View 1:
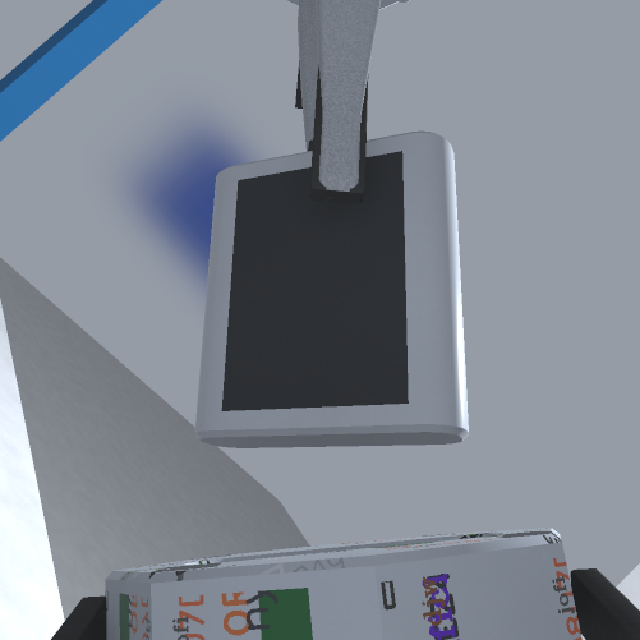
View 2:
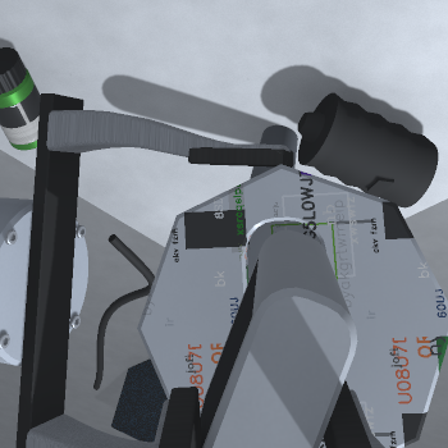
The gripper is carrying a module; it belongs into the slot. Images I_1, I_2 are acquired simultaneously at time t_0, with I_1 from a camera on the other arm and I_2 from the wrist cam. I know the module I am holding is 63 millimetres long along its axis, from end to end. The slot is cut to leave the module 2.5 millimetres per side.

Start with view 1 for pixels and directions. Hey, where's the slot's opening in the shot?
[344, 548]

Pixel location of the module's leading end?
[325, 441]

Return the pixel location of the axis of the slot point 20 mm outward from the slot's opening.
[332, 446]

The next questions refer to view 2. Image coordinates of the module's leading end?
[265, 334]

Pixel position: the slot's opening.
[288, 328]

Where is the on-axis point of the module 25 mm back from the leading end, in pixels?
[264, 369]

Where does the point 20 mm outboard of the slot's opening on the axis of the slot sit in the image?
[288, 341]

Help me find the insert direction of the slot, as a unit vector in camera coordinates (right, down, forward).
[0.13, 0.15, 0.98]

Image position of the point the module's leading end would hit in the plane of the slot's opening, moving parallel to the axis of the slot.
[268, 321]

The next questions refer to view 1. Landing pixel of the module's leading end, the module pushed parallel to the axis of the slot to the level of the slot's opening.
[336, 549]

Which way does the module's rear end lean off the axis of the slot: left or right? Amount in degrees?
7° right

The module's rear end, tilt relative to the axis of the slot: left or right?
Right

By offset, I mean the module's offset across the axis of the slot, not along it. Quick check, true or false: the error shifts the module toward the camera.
True

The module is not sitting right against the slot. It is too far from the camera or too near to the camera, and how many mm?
Too near to the camera, by 6.0 mm.

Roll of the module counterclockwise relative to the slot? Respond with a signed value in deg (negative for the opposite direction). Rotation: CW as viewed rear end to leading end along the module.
-25

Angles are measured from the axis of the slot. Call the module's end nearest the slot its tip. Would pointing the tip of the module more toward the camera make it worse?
Yes

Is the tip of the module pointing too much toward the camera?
Yes

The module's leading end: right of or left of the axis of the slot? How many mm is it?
1.5 mm left

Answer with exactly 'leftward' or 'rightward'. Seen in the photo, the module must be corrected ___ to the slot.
rightward

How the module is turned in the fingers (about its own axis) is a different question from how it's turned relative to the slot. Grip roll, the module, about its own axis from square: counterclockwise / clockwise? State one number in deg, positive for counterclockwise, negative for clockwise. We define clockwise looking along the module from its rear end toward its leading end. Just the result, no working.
-25

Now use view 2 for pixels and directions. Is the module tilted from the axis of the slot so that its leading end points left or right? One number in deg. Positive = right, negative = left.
-1

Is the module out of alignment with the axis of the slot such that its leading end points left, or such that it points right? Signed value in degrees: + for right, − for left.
-1
